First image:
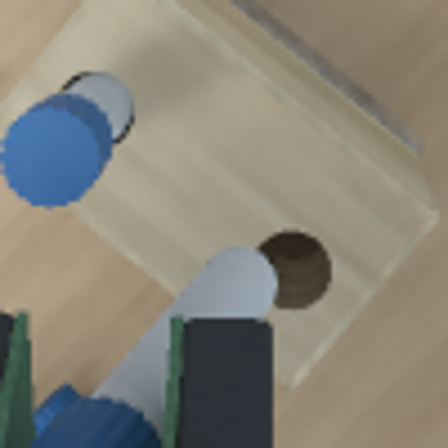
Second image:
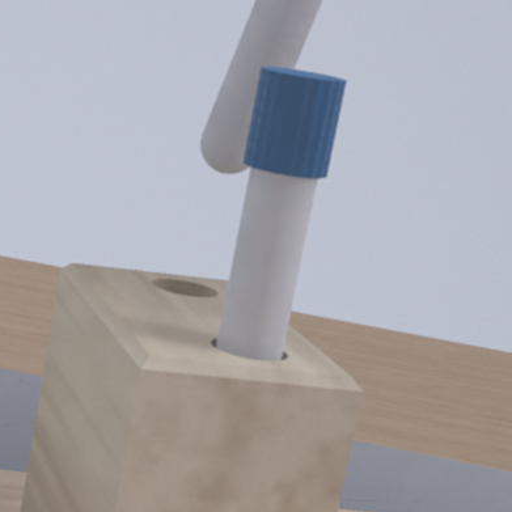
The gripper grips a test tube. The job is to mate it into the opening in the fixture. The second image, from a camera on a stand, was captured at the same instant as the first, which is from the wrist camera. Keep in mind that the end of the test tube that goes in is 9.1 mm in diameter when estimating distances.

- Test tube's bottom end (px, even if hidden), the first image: [247, 274]
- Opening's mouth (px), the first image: [291, 270]
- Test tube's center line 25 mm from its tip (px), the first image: [194, 342]
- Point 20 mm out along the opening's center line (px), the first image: [289, 308]
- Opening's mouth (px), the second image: [184, 287]
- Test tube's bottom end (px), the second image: [219, 171]
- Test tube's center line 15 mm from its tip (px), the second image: [257, 78]
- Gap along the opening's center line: 20.2 mm
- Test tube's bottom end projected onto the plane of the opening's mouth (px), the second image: [195, 298]
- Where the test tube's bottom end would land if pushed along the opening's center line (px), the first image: [253, 239]

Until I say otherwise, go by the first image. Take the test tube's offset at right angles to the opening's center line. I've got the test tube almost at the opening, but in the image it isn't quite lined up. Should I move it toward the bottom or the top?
bottom

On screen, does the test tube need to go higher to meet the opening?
No

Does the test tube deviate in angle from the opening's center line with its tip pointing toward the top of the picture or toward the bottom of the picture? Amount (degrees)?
4.0 deg up

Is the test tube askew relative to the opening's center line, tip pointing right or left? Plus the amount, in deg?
10.9 deg right

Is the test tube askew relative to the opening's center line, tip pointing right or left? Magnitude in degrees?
10.9 deg right

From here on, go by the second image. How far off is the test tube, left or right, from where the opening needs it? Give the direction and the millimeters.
2.0 mm right

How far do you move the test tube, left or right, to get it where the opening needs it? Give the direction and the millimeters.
2.0 mm left
